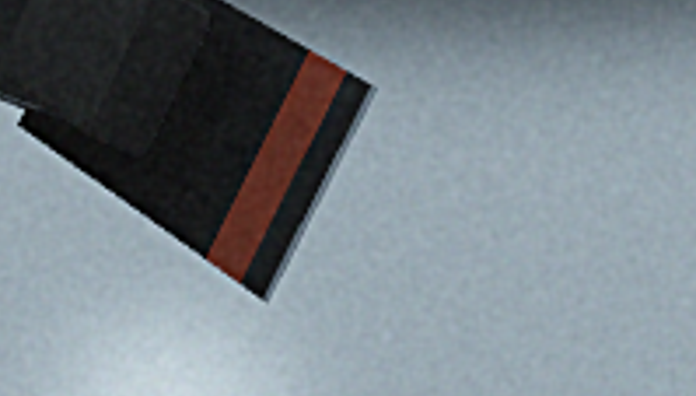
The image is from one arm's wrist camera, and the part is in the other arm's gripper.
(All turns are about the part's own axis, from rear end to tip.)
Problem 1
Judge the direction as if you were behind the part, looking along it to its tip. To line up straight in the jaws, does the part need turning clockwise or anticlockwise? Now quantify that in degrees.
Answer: Anticlockwise, 1°
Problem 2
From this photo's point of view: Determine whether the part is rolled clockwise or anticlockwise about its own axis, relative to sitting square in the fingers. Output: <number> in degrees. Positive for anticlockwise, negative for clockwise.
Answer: 1
